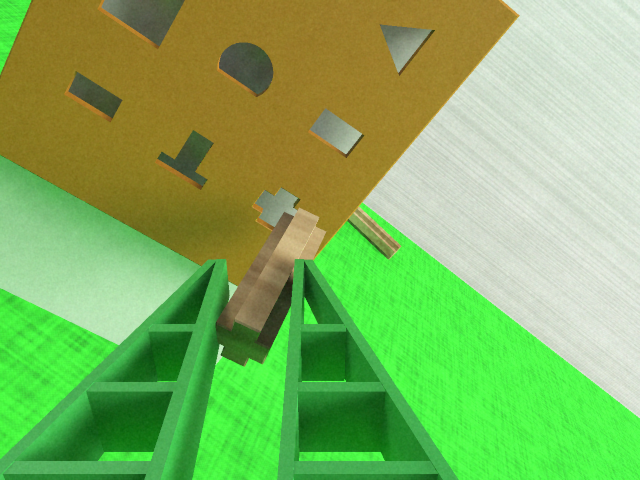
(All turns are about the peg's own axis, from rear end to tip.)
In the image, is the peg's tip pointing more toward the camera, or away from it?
Away
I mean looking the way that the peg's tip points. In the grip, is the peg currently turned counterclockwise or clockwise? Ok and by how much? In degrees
21° clockwise
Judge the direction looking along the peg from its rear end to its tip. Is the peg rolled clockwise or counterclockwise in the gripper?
Clockwise
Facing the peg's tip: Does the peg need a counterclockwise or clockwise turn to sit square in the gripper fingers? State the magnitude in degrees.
21° clockwise
